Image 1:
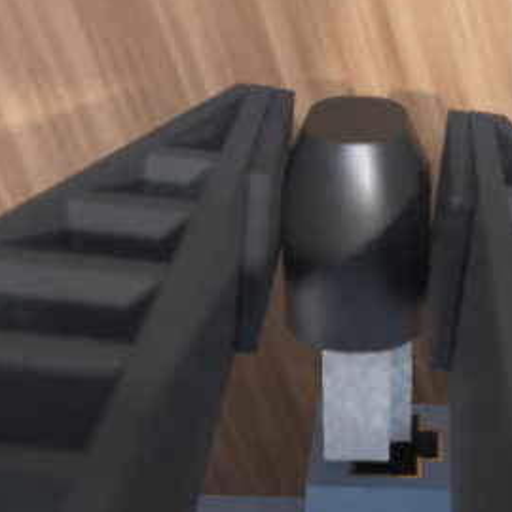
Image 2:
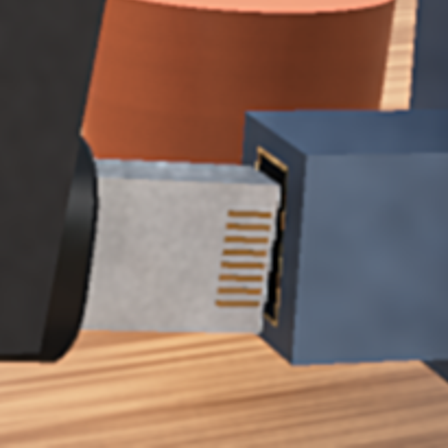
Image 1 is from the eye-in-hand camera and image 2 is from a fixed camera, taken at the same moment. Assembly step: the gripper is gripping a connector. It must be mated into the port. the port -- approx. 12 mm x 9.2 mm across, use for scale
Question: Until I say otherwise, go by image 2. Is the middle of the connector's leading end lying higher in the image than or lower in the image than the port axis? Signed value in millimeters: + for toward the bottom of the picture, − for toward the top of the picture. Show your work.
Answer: Tip at (257, 249), port at (268, 236)
Gap along the axis ≈ 1.7 mm
Pushed straight in, it lands at (279, 248)
Its miss has a component of 12.9 px toward the bottom of the picture
Scale that way ≈ 12.96 px/mm
Offset = 12.9 / 12.96 = 1.0 mm
So: 1.0
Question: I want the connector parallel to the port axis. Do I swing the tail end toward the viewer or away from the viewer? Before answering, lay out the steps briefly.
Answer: If it were straight, the connector would be seen about 73° from end-on
It's seen about 70° from end-on
Its tail end leans 73 - 70 = 3° toward the viewer, so its tip points away from the viewer
So: Away
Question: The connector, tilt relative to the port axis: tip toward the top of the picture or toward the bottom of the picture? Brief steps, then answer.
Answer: Tip at (257, 249)
10 mm back along its center line: (131, 245)
If it were straight, that would be at (129, 253)
The difference has a component of 8.1 px toward the top of the picture
At about 13.28 px/mm, that's 8.1 / 13.28 = 0.6 mm
Its tail end leans asin(0.6 / 10) = 3° that way, so its tip points toward the bottom of the picture
So: Down
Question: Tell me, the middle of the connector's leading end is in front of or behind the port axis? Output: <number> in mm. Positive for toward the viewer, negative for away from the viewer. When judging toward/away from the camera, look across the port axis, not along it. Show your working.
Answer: Image 2: tip at (257, 249), port at (268, 236)
Image 1: tip at (359, 427), port at (386, 443)
Let g be the gap along the axis, d the offset away from image 2's camera, and s the offset downward in image 2
s ≈ 1.0 mm
In image 2 it looks 0.8 mm out along the axis: 0.95 g + 0.3 d = 0.8
In image 1 it looks -3.0 mm across the axis (right is positive): 0.97 d - 0.24 s = -3.0
Solving: g = 1.7 mm, d = -2.8 mm
So: 2.8
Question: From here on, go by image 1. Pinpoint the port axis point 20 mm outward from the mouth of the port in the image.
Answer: (392, 277)
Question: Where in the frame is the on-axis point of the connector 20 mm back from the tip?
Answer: (358, 266)
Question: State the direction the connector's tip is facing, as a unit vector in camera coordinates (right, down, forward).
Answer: [-0.04, 0.88, 0.48]
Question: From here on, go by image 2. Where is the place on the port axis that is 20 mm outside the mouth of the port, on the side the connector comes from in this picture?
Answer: (10, 243)
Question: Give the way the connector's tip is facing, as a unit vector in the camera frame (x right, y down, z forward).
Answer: [0.86, 0.09, 0.50]
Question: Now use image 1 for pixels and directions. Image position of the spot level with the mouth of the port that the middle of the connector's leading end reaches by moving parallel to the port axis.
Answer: (358, 441)
